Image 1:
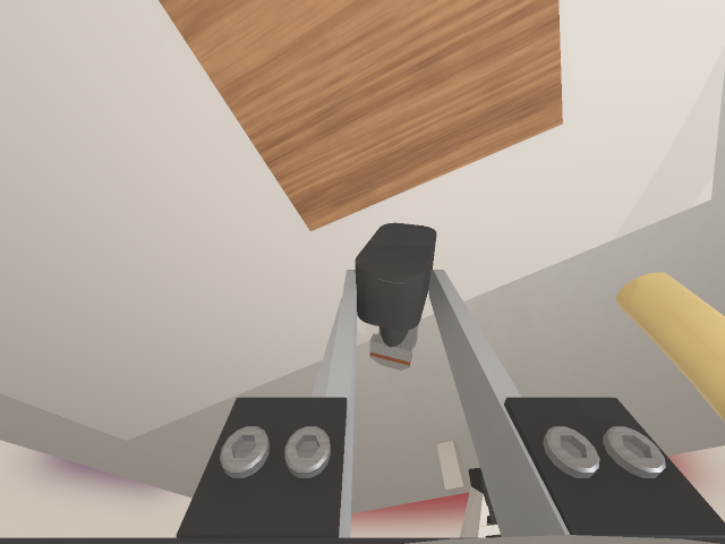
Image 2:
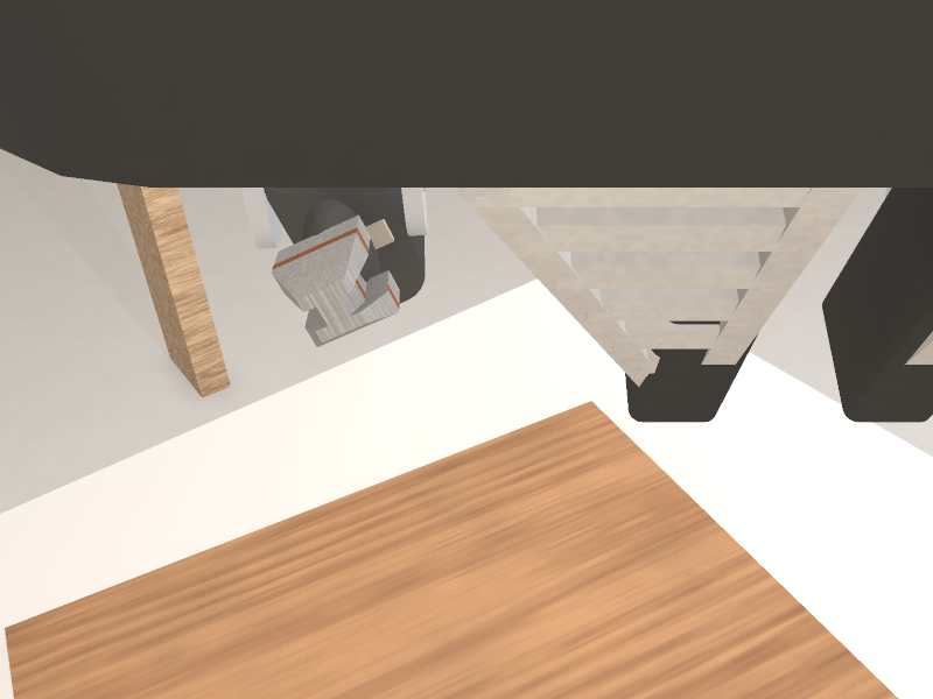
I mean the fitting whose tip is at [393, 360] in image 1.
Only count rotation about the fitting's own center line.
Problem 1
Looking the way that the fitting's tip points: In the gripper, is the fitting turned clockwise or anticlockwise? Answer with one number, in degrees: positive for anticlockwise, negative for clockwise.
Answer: -20
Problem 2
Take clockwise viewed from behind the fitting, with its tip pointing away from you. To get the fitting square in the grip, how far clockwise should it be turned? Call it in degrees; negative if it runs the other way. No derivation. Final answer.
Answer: -20
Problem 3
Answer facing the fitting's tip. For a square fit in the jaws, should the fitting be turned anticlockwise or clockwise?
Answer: Clockwise
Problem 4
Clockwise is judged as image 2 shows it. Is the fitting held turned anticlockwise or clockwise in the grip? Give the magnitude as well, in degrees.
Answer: Anticlockwise, 20°
